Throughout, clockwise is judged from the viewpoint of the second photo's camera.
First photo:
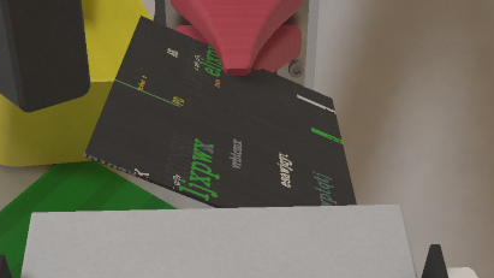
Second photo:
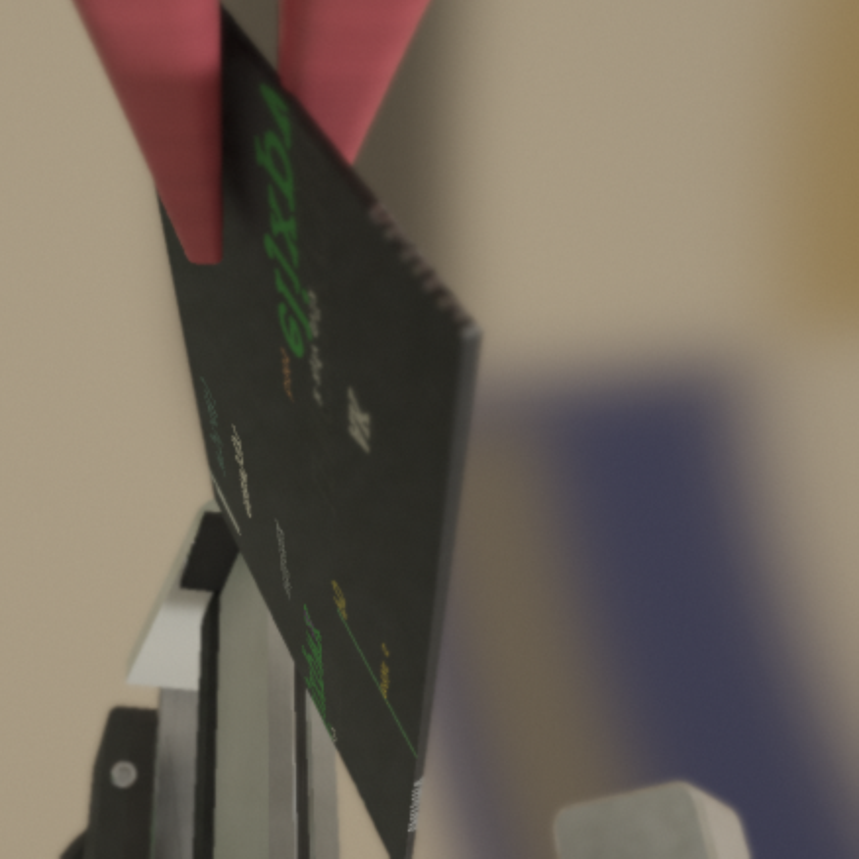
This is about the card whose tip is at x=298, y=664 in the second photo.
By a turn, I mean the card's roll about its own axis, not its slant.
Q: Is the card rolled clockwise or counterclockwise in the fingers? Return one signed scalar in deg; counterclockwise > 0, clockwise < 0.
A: 23.1
